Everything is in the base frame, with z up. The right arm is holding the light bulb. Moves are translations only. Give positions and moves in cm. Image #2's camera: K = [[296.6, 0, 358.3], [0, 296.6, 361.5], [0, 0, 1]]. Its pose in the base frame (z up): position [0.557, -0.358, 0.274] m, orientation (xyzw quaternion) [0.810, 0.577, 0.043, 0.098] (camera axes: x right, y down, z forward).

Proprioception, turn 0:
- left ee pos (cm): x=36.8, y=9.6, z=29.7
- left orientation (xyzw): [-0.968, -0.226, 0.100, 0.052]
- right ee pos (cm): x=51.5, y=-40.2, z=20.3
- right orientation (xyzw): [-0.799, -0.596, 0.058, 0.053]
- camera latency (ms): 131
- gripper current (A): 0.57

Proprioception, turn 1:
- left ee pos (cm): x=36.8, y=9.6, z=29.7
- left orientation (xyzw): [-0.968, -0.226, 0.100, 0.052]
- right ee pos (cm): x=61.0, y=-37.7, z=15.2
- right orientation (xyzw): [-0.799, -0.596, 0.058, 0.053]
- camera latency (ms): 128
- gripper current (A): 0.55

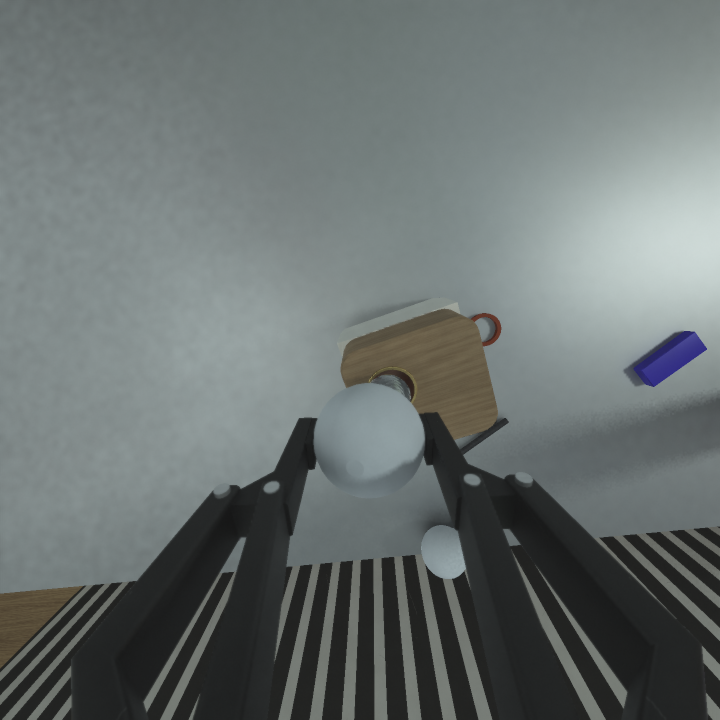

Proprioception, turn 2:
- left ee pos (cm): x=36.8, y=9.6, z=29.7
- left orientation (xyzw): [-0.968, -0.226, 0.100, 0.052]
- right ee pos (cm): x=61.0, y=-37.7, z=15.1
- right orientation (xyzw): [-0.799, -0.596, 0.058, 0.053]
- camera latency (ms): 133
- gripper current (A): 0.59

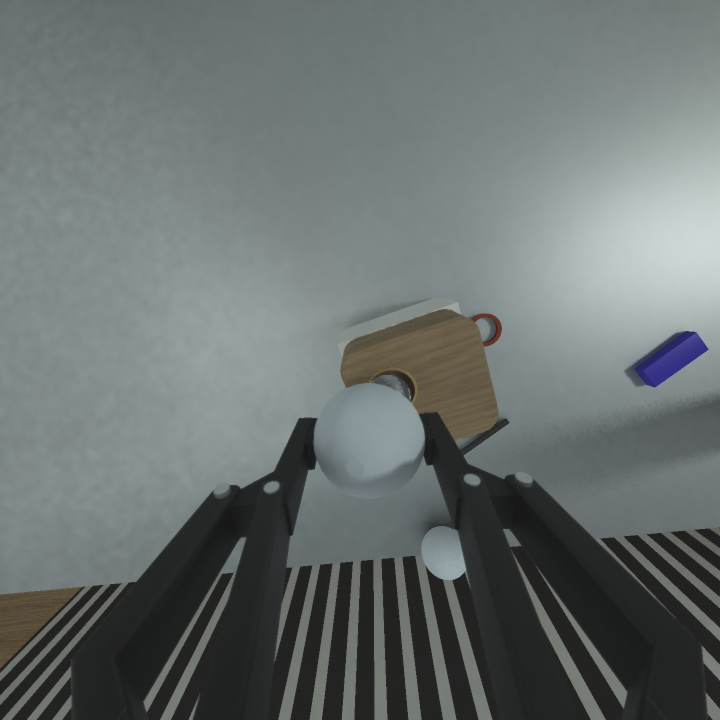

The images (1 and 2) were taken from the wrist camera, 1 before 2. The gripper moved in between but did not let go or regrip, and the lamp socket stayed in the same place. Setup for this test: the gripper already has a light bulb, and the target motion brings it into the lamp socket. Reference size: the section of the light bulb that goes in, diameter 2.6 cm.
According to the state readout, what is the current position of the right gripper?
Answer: x=61.0, y=-37.7, z=15.1
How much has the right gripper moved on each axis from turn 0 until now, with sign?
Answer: x=9.5, y=2.5, z=-5.2
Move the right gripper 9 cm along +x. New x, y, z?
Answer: x=70.0, y=-37.7, z=15.1
